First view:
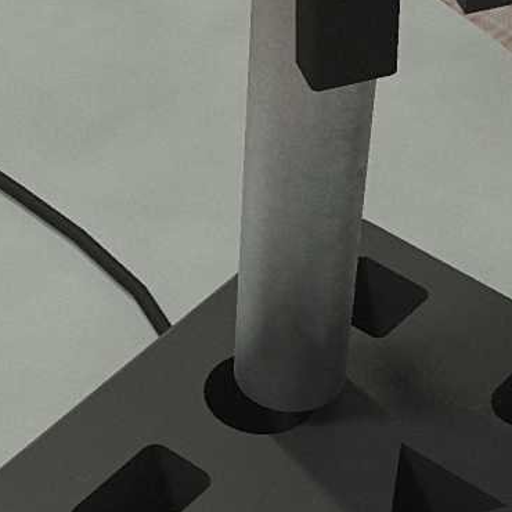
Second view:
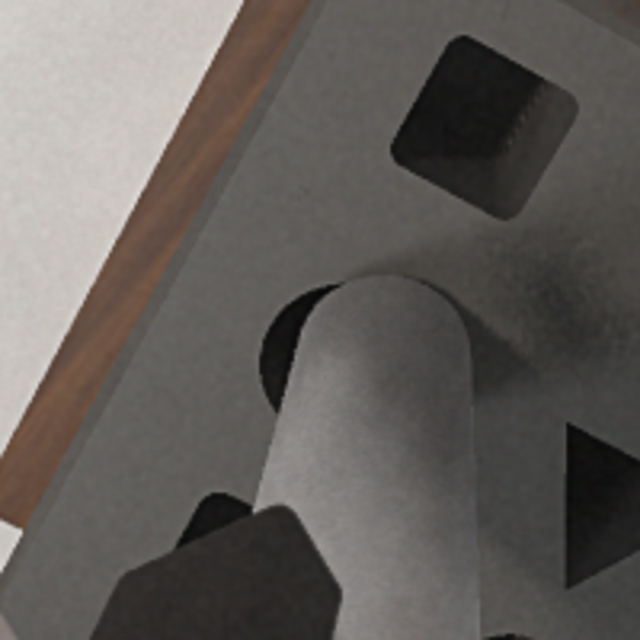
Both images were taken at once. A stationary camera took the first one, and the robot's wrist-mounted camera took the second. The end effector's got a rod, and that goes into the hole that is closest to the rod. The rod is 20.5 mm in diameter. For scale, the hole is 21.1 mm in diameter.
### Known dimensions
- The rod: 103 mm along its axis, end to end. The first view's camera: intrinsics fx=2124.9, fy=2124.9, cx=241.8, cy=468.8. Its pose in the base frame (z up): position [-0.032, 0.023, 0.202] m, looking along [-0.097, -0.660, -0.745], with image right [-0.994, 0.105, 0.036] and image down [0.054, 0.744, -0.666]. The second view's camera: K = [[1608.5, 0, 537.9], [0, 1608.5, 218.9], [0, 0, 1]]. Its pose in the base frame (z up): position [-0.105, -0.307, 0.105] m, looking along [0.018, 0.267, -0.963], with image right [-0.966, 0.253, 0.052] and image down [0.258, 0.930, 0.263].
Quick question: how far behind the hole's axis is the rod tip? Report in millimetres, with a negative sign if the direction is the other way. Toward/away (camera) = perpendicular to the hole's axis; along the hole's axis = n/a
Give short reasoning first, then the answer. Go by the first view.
The first view: tip at (289, 375), hole at (261, 392)
The second view: tip at (384, 354), hole at (347, 366)
Let g be the gap along the axis, d the offset away from the first view's camera, and s the offset to the right in the first view
s ≈ 5.0 mm
In the first view it looks 3.5 mm out along the axis: 0.69 g + 0.72 d - 0.01 s = 3.5
In the second view it looks -2.2 mm out along the axis: 0.35 g - 0.9 d - 0.27 s = -2.2
Solving: g = 3.0 mm, d = 2.1 mm
Answer: 2.1
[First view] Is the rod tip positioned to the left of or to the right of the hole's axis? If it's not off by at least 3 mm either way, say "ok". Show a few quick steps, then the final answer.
Tip at (289, 375), hole at (261, 392)
Gap along the axis ≈ 2.9 mm
Pushed straight in, it lands at (288, 386)
Its miss has a component of 27.0 px to the right
Scale that way ≈ 5.45 px/mm
Offset = 27.0 / 5.45 = 5.0 mm
Answer: right
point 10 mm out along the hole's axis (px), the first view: (263, 353)
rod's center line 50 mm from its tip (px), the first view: (305, 164)
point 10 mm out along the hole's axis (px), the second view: (341, 397)
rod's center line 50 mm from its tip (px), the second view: (362, 548)
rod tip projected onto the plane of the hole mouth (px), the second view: (385, 346)
